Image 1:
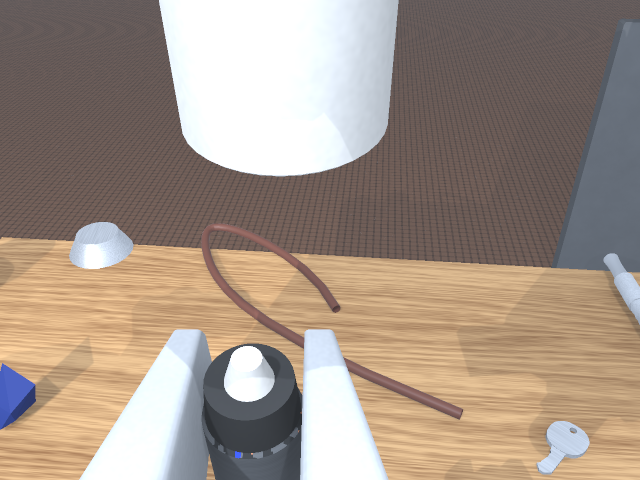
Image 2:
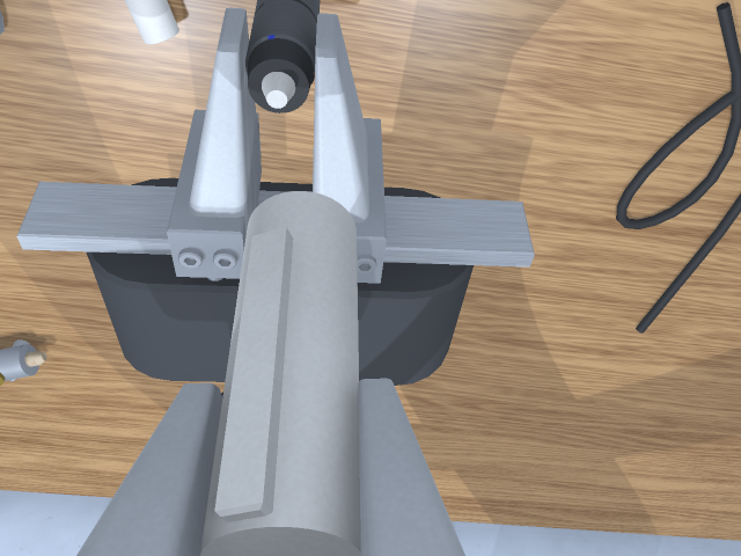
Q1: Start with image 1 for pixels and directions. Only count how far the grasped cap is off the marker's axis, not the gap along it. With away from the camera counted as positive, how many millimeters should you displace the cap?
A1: 2.7 mm
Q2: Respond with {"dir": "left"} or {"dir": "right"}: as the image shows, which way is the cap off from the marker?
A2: {"dir": "right"}
